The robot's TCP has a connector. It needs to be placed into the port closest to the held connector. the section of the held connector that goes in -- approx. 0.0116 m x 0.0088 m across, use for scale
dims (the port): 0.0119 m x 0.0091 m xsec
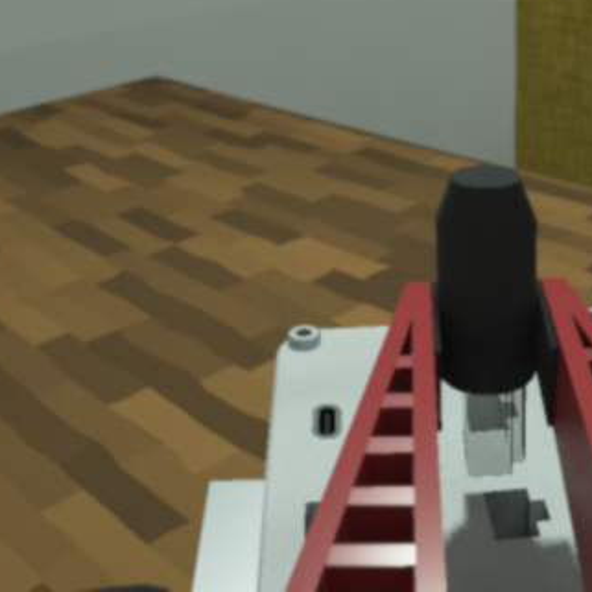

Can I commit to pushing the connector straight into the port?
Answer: No. Tilt the connector's upper end 5° to the near side, pivoting on its bottom. Twist it 4° counterclockwise, as seen from its upper end. Shift the connector 3.8 mm right and 4.3 mm to the near side. Then push it straight in.
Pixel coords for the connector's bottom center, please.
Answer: (487, 456)
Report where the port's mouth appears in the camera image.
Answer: (511, 513)
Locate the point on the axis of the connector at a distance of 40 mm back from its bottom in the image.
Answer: (485, 207)
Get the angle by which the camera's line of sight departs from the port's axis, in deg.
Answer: 49°
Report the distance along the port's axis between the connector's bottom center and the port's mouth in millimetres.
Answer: 7.9 mm
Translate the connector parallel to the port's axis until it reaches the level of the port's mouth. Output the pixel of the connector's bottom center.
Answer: (486, 495)
